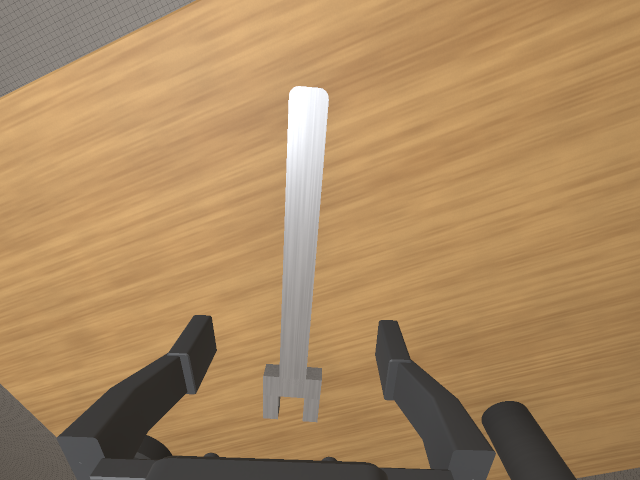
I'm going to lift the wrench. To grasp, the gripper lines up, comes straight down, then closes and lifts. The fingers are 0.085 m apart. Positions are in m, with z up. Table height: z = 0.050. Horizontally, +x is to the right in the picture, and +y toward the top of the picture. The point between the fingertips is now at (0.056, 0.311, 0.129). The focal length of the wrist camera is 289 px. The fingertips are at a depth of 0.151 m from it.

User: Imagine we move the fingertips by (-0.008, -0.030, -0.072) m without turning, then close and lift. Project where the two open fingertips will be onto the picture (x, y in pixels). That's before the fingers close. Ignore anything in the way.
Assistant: (242, 302) and (349, 305)

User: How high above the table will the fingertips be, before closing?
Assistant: 0.007 m

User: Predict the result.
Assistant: It's held firmly, and lifts cleanly.

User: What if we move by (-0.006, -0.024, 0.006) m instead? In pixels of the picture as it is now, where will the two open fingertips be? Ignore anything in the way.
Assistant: (206, 376) and (364, 381)

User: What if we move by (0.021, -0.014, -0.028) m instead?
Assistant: (265, 321) and (401, 325)

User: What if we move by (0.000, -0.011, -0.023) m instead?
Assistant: (230, 321) and (369, 325)

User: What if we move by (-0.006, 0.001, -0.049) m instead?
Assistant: (232, 283) and (356, 286)

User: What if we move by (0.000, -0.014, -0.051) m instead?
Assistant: (243, 300) and (363, 303)

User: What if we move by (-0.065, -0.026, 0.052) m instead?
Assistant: (14, 472) and (226, 479)

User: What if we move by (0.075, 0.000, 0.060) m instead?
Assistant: (374, 462) and (638, 471)

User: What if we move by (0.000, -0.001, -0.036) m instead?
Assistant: (235, 297) and (367, 300)
